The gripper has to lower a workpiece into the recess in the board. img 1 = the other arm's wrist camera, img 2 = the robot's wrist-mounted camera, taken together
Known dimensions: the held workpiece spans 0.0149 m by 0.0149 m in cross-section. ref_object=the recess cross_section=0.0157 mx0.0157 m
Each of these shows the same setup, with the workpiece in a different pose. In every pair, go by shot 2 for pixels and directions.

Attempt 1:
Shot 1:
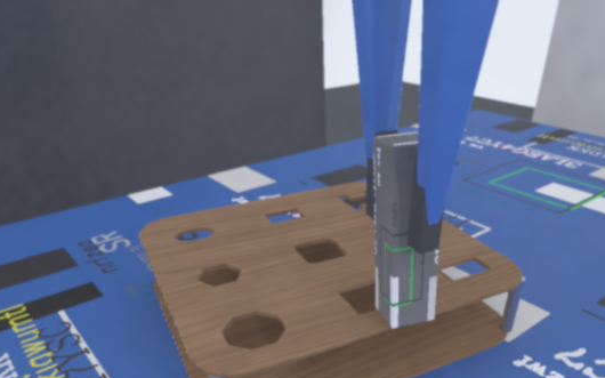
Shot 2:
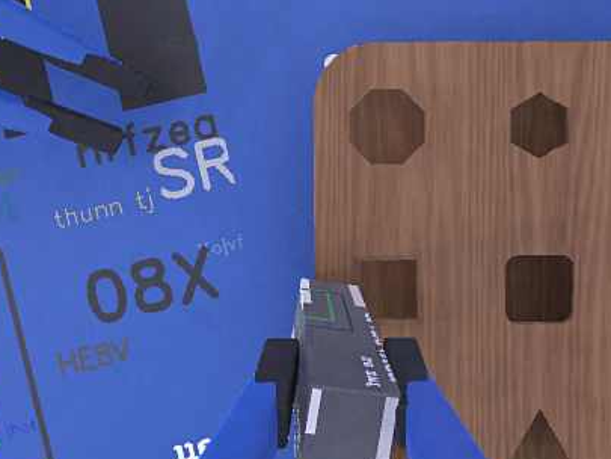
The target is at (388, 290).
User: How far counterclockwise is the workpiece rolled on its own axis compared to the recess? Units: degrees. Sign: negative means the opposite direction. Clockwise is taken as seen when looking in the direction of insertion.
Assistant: -10
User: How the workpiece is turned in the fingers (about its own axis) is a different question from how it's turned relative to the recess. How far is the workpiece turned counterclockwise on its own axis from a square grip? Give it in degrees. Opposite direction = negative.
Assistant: -10
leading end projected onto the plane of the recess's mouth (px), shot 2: (324, 308)

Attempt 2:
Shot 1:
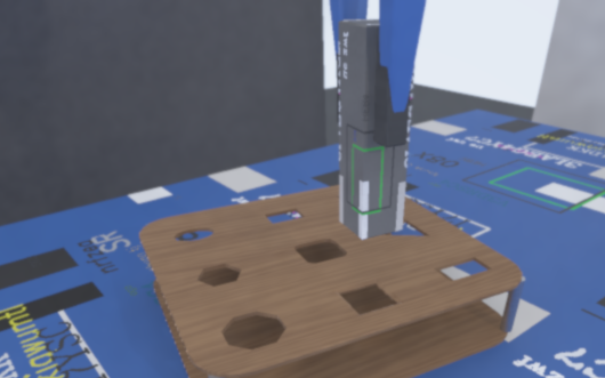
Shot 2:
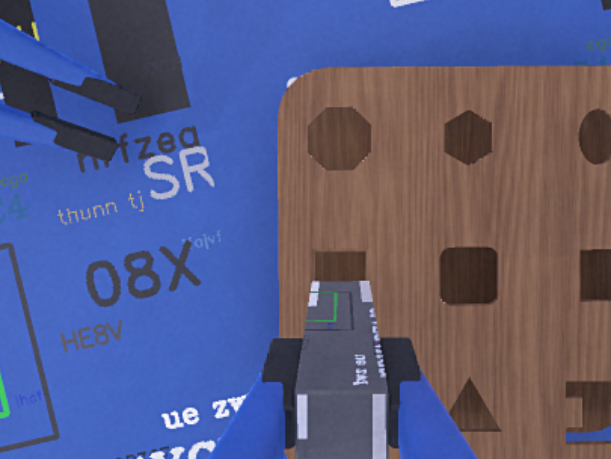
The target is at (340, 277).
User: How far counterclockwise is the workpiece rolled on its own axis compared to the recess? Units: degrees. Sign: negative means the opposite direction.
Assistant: 0
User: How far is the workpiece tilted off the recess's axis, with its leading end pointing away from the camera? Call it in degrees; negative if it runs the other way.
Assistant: 0
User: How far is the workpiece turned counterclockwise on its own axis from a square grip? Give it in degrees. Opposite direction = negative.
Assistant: 0
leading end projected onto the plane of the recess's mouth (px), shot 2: (340, 277)

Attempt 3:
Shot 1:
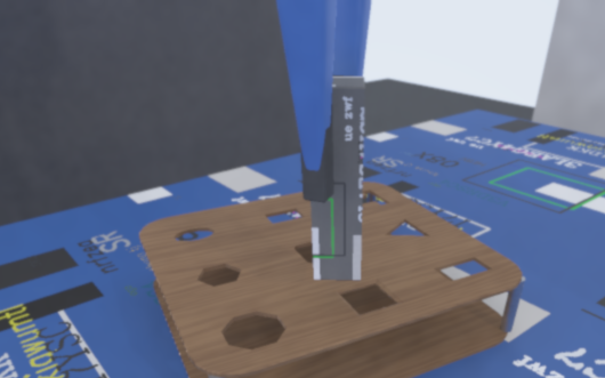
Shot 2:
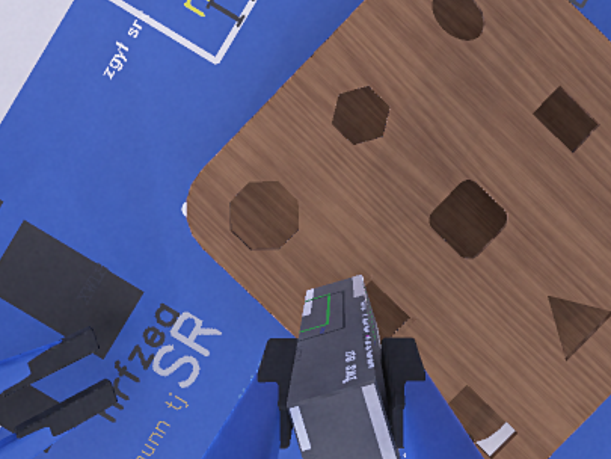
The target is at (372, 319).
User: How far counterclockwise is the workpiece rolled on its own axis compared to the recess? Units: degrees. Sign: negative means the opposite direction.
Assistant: -29
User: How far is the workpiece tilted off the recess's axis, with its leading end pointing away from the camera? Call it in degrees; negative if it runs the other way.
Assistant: 0
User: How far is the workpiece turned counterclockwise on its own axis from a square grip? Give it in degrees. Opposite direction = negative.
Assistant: 16
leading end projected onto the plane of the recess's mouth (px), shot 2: (342, 290)

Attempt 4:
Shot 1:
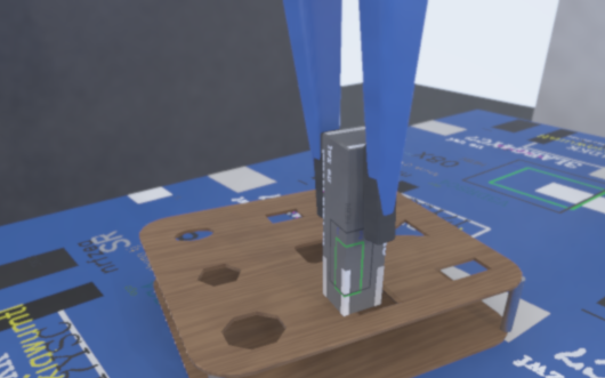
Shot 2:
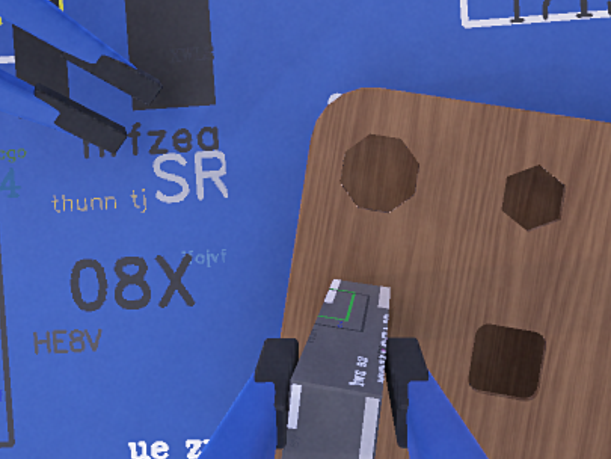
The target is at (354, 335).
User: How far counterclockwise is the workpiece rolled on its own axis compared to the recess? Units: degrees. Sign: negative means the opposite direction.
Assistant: 2
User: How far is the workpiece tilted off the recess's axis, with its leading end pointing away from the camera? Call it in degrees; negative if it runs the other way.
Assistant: 0
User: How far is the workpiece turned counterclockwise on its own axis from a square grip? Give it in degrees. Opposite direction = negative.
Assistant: -7
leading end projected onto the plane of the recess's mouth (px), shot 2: (358, 310)

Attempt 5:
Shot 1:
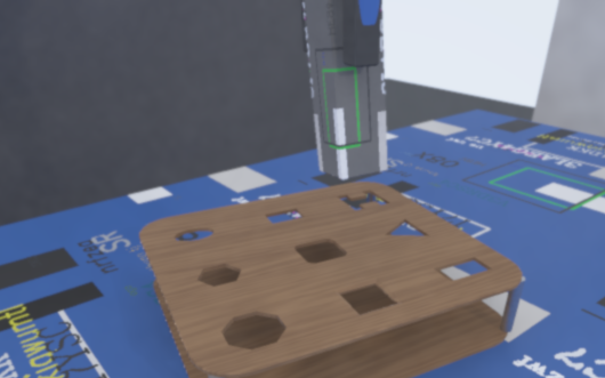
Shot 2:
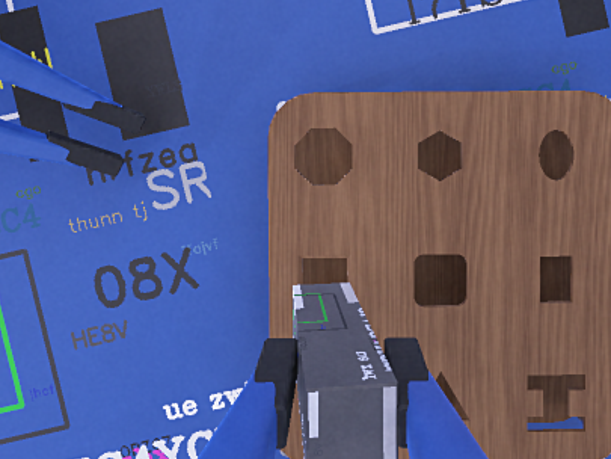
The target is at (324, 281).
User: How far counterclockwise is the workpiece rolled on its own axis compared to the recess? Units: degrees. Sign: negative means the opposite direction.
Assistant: 0
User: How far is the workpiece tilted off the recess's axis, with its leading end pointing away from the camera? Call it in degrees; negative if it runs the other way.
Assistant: 2
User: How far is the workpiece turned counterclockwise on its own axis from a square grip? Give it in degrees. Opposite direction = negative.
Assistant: 0
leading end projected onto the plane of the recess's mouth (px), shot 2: (325, 262)

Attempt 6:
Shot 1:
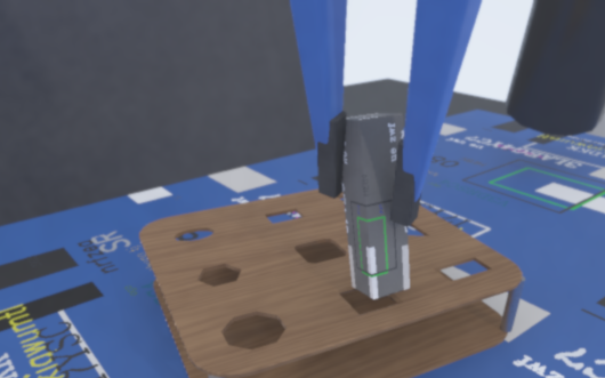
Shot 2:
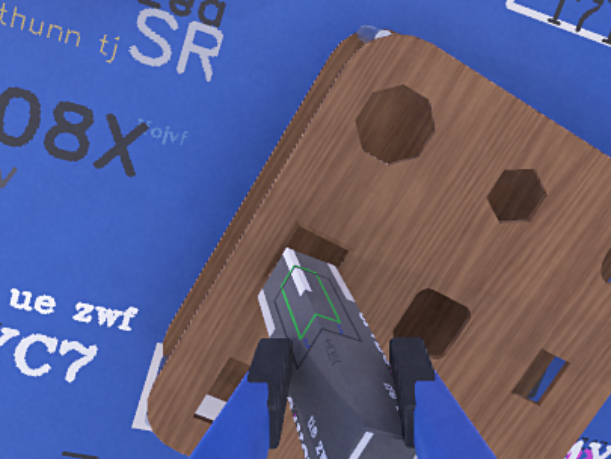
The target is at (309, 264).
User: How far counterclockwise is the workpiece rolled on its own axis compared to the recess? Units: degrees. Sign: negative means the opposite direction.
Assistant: 1
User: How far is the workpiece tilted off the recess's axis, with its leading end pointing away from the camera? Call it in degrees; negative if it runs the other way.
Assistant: -7
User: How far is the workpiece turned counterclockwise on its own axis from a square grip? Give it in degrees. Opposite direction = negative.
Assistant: -32
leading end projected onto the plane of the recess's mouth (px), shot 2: (295, 273)
